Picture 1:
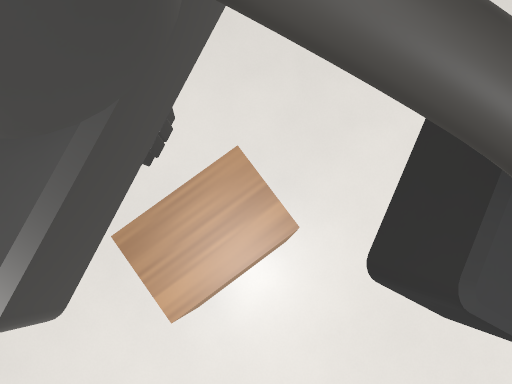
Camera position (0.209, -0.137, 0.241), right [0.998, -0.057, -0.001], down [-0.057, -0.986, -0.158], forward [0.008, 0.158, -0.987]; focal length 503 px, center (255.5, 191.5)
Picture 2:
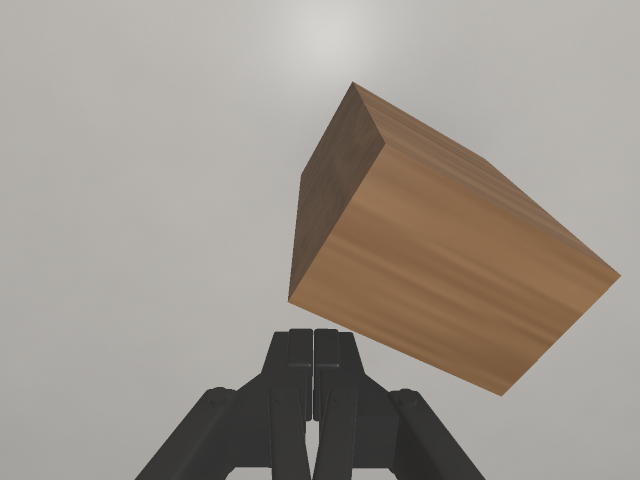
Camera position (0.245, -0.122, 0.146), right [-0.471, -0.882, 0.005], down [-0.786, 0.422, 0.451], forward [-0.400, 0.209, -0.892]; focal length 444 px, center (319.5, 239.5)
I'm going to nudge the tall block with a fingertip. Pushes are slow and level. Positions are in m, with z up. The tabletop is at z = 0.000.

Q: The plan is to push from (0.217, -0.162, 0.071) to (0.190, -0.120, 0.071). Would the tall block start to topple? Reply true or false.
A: true
